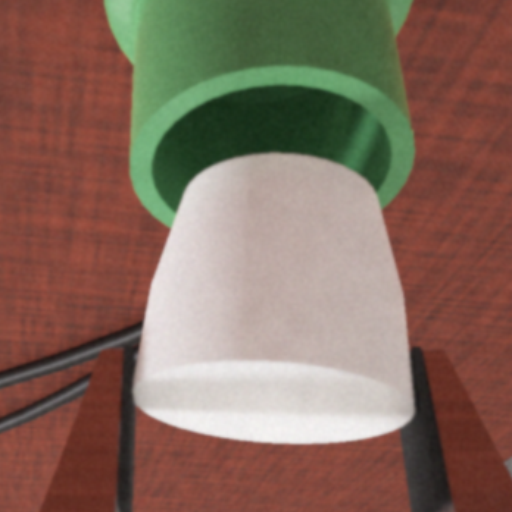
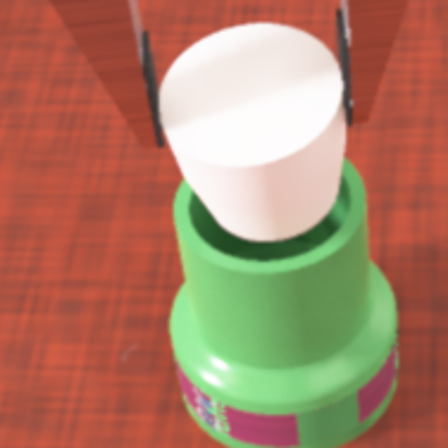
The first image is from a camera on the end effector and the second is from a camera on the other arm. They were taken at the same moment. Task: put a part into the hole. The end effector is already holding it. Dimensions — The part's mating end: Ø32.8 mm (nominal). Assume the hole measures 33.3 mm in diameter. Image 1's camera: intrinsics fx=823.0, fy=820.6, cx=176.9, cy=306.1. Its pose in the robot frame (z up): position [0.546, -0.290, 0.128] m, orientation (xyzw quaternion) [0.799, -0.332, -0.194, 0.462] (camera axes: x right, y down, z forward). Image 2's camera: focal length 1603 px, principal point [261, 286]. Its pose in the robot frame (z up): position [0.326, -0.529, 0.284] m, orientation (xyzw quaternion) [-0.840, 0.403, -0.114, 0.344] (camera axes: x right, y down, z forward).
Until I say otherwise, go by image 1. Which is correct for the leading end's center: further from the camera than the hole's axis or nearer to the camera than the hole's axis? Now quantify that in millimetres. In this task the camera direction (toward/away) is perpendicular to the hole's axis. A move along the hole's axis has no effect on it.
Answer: 1.5 mm further
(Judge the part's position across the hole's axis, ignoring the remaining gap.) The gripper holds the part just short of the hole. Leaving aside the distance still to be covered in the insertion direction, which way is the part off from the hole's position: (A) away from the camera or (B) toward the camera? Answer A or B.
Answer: A
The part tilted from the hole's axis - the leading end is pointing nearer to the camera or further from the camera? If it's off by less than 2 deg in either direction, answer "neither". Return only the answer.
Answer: nearer
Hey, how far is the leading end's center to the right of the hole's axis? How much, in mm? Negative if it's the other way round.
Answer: 0.9
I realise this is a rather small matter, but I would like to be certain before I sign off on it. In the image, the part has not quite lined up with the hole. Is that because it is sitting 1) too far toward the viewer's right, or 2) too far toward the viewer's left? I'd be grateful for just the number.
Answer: 1
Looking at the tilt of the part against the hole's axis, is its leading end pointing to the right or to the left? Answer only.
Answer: right
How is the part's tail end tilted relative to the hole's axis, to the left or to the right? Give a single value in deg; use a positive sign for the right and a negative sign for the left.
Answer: -6
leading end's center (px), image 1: [279, 207]
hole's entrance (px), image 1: [270, 171]
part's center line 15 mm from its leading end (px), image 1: [274, 306]
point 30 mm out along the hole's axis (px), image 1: [283, 363]
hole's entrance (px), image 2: [269, 202]
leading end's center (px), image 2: [273, 187]
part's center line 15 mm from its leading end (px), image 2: [261, 139]
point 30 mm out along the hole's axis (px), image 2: [256, 90]
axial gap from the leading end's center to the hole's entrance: 5.3 mm
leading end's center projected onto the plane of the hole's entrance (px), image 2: [275, 206]
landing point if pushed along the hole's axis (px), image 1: [277, 177]
